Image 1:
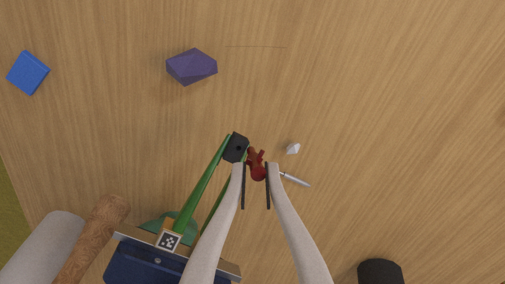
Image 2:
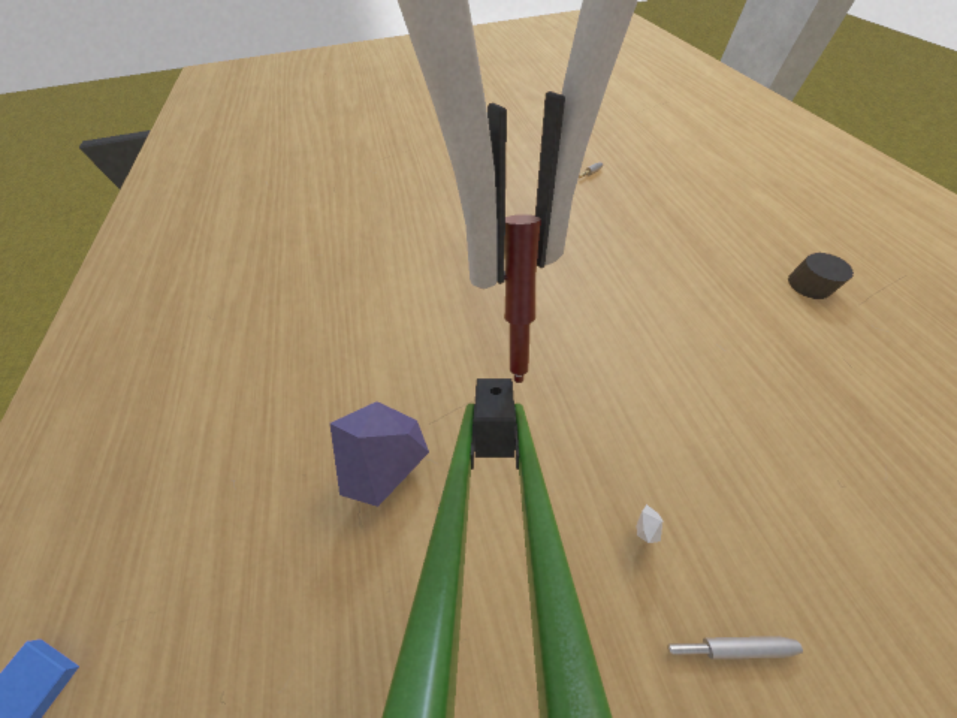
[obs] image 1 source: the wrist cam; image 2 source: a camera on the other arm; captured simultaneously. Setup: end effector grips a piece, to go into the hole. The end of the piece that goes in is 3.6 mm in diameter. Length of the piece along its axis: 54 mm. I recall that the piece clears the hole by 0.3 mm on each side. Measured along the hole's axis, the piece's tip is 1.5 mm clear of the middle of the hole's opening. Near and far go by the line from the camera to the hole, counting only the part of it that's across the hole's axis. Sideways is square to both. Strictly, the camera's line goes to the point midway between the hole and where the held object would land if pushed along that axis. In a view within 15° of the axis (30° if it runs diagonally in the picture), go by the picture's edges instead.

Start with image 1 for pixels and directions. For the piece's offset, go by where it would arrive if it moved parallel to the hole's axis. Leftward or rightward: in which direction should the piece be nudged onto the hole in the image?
Leftward
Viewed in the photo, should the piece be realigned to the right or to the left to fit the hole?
Left
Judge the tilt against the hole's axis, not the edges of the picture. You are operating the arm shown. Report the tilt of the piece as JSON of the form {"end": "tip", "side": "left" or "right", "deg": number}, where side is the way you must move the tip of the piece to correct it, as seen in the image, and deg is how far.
{"end": "tip", "side": "left", "deg": 2.6}
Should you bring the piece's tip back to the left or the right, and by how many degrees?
The left, 2.6°
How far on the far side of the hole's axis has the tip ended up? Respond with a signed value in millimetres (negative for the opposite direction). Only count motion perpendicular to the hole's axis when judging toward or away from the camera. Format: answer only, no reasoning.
3.5
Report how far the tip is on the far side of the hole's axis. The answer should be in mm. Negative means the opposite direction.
3.5
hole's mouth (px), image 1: (238, 148)
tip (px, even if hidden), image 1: (250, 148)
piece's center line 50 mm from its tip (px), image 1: (257, 171)
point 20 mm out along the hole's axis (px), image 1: (241, 155)
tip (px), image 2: (518, 380)
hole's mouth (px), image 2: (496, 390)
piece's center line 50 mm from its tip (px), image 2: (521, 233)
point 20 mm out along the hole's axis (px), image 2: (495, 340)
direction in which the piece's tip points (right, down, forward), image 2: [0.05, 0.82, 0.57]
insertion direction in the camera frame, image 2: [0.03, 0.84, 0.54]
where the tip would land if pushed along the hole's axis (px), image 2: (518, 383)
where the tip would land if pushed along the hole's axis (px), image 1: (249, 148)
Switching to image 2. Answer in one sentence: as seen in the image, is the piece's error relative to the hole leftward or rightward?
Its error is rightward.
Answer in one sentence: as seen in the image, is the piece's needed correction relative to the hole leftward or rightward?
Its needed correction is leftward.
